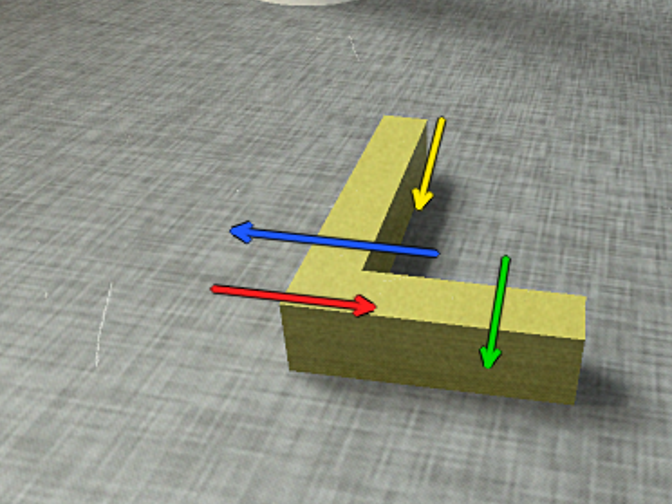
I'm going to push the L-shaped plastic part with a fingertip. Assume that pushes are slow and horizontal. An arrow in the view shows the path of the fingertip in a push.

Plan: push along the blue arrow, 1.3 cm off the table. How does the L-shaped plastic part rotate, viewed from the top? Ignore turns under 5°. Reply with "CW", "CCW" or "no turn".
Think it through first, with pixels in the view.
The push goes from (435, 253) to (234, 230).
In the view, it goes mostly left.
The center of mass is at (400, 260).
The push's line passes above the center of mass.
Pushing left, above the center of mass, turns it counterclockwise.
Answer: CCW
